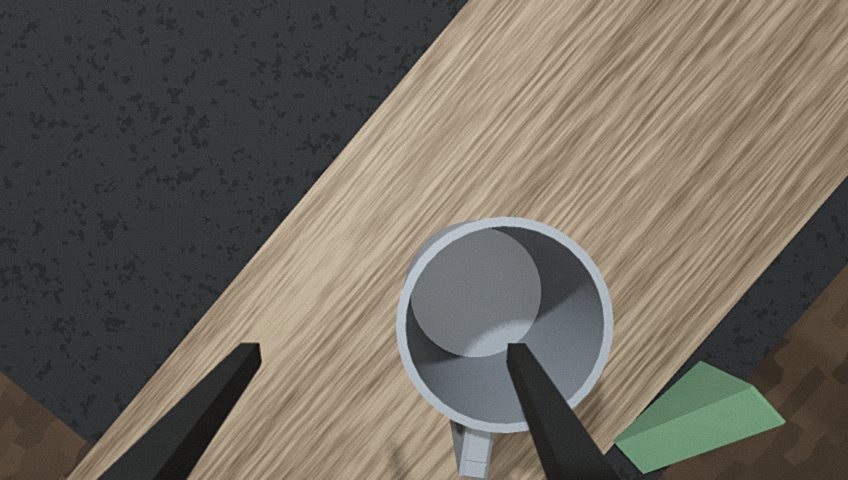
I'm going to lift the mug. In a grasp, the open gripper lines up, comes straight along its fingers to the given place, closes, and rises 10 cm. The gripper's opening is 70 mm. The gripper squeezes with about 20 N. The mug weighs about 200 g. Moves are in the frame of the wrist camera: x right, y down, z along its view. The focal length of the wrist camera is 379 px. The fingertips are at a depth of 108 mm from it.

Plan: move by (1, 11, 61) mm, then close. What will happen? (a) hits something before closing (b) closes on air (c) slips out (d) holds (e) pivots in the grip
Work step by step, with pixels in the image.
Open fingertips: (321, 335) and (478, 335)
Their height above the table: 51 mm
Way in: clear.
The fingers overlap it by 29 mm from their tips.
Width at the pads: 7 mm
Once gripped, the pads press on it about 5° from head-on.
Weight: about 200 g
Center of mass: (482, 313)
The pads can hold that.
Answer: d

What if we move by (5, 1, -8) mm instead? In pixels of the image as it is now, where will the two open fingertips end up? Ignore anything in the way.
(267, 365) and (534, 365)

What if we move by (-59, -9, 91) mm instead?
(222, 284) and (356, 284)

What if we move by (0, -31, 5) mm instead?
(268, 241) and (502, 243)

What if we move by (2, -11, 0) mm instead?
(268, 311) and (514, 312)

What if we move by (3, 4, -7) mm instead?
(260, 375) and (522, 376)

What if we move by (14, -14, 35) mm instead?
(338, 288) and (523, 288)

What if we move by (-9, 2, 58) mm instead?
(296, 317) and (457, 317)

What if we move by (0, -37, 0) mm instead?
(260, 223) and (506, 224)
